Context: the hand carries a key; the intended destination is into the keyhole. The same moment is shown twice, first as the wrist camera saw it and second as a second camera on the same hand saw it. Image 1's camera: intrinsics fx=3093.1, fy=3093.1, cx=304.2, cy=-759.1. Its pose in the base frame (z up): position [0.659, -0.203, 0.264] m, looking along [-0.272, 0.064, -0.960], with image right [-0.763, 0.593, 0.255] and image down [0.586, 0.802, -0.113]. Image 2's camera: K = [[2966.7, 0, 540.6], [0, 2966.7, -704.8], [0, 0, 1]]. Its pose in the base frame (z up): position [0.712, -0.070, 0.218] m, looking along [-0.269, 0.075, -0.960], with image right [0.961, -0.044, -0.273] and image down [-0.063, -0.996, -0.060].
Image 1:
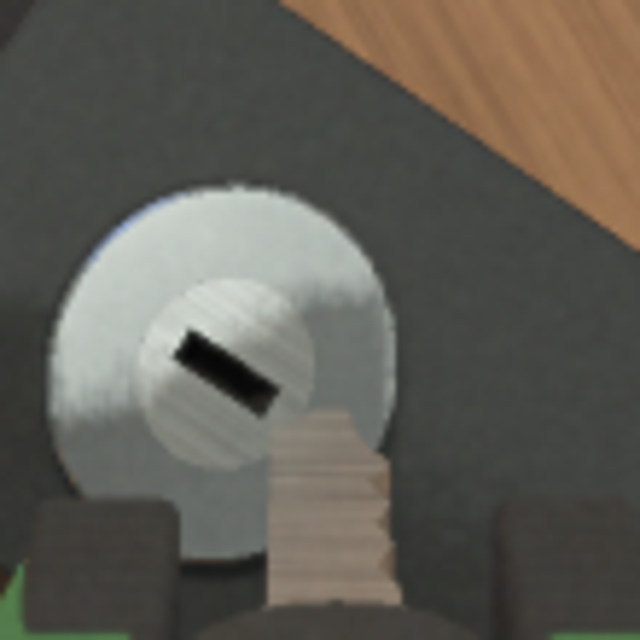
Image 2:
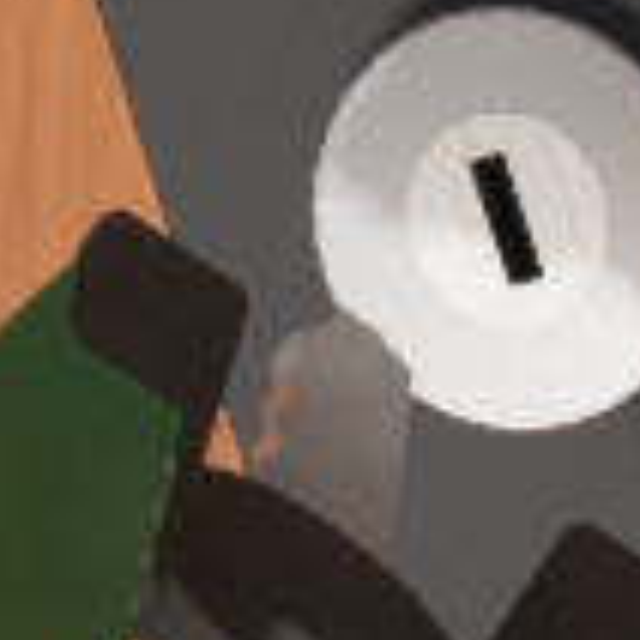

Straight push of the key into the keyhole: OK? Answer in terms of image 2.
No. Swing the key's rear end 15.9° left and 2.9° toward the top of the picture, pivoting on its leading end. Turn it 35.5° clockwise, as seen from its rear end. Shift the key 2.5 mm right and 0.8 mm toward the top of the picture. Then slide it straight in.

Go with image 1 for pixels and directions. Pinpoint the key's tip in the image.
(331, 427)

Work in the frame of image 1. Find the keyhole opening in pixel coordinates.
(226, 373)

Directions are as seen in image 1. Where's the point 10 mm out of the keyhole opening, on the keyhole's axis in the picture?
(256, 404)

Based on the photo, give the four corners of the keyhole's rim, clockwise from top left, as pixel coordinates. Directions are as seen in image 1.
(190, 326), (281, 388), (262, 419), (170, 357)

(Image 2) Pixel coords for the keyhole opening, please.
(506, 219)

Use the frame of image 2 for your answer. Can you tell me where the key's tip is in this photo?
(347, 331)

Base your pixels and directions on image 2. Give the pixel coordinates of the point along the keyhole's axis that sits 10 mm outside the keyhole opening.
(463, 255)

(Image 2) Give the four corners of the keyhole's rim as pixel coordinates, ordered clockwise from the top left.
(467, 161), (503, 149), (546, 278), (510, 289)

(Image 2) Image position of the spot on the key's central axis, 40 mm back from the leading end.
(293, 614)

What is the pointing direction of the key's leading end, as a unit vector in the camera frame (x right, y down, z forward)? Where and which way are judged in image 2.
[0.00, 0.01, 1.00]

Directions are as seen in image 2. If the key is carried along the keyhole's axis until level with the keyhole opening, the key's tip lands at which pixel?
(472, 229)

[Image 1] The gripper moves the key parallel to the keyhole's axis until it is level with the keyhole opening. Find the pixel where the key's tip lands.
(245, 343)

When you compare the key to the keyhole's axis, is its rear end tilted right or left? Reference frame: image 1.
Left
